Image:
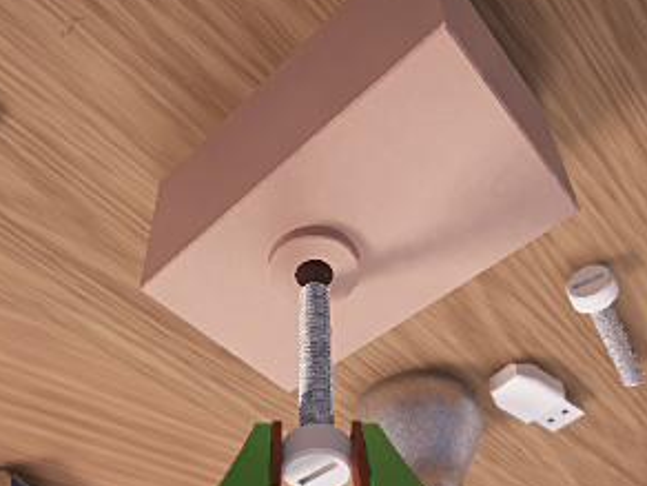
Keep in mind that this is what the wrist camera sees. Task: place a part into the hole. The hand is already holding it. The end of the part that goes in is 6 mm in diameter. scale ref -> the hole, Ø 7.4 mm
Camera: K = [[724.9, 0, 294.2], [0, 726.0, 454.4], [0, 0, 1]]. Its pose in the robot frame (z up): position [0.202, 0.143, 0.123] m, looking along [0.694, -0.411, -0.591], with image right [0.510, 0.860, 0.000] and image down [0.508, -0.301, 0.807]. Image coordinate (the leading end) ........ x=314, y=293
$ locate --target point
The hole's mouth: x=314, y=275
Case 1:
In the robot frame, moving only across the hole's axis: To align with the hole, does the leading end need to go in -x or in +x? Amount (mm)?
-x, 4 mm
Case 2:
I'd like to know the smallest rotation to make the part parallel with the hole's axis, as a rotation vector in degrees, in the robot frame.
[1, 2, 0]
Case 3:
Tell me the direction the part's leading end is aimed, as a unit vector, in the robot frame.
[0.04, -0.01, -1.00]
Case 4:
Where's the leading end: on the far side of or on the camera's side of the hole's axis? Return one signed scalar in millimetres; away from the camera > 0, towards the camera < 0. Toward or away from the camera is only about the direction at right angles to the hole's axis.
4
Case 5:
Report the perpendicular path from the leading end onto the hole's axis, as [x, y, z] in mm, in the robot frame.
[-3.9, 2.1, 0.0]
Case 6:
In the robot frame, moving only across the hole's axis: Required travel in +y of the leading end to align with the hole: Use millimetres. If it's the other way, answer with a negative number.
2
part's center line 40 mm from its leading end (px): x=316, y=453
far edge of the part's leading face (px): x=314, y=305
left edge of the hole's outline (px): x=294, y=275
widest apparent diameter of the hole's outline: 39 px
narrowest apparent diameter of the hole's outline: 30 px
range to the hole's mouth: 14.3 cm
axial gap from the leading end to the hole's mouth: 0 mm
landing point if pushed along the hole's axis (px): x=314, y=292
